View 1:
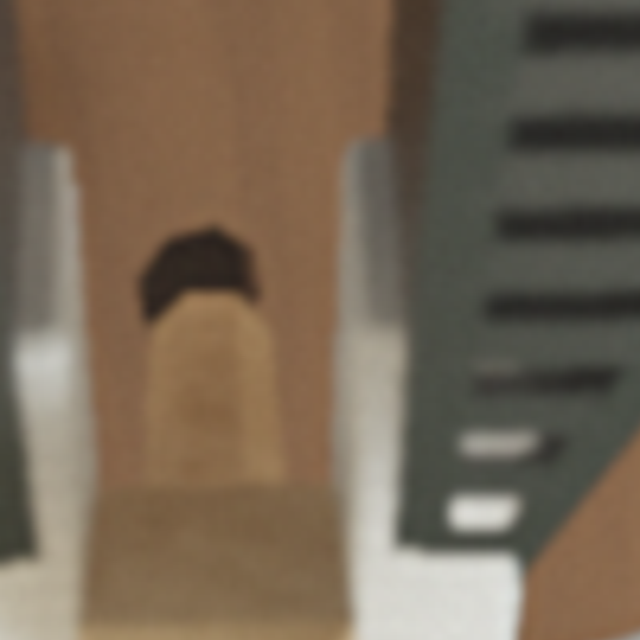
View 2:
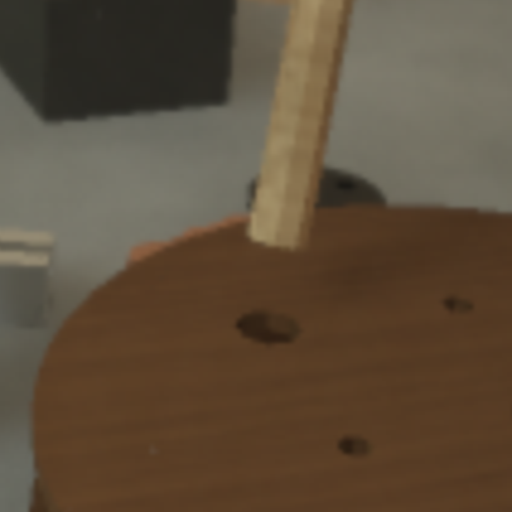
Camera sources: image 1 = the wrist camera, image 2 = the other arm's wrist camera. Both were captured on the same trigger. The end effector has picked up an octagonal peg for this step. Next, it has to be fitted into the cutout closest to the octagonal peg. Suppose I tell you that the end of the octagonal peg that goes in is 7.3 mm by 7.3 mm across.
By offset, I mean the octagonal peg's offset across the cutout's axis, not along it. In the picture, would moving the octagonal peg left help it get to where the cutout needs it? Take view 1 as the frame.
No

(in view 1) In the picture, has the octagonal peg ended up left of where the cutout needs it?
Yes

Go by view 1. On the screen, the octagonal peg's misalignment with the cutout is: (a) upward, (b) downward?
(a) upward

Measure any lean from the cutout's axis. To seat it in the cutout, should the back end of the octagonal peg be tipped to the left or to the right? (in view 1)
right

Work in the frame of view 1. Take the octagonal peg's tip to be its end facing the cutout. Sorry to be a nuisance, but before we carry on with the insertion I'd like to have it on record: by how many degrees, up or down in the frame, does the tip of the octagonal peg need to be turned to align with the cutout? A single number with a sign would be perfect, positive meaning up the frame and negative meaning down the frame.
+11°

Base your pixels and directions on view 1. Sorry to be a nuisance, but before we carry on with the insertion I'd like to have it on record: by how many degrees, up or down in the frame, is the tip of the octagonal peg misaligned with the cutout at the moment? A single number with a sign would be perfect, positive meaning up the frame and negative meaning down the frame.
-11°

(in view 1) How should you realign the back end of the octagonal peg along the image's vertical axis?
Tilt it down
